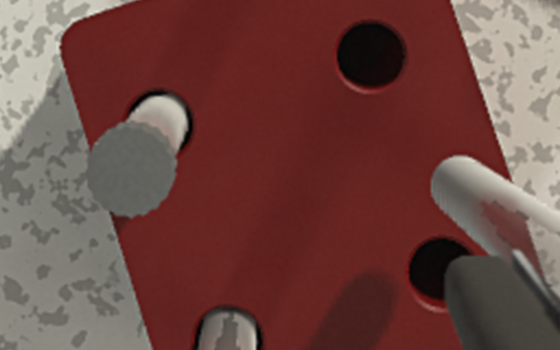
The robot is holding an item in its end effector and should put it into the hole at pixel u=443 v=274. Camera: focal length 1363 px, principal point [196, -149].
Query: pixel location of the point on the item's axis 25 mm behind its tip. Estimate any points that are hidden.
[499, 216]
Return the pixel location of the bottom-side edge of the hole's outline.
[443, 308]
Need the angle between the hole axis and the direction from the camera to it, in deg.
15°
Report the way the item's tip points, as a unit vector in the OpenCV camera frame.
[0.00, 0.10, 1.00]
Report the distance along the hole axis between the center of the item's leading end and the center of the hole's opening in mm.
Unclear from nearly end-on: about 0 to 21 mm. A side view would settle it.
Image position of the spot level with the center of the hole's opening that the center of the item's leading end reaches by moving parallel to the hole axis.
[448, 172]
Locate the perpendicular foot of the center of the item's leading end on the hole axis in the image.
[453, 293]
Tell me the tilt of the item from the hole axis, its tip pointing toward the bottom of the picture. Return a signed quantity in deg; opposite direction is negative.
1
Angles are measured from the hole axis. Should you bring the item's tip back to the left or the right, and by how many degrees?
The right, 3°
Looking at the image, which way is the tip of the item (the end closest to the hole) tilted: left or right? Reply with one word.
left
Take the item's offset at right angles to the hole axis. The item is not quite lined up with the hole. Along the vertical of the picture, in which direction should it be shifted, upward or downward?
Downward
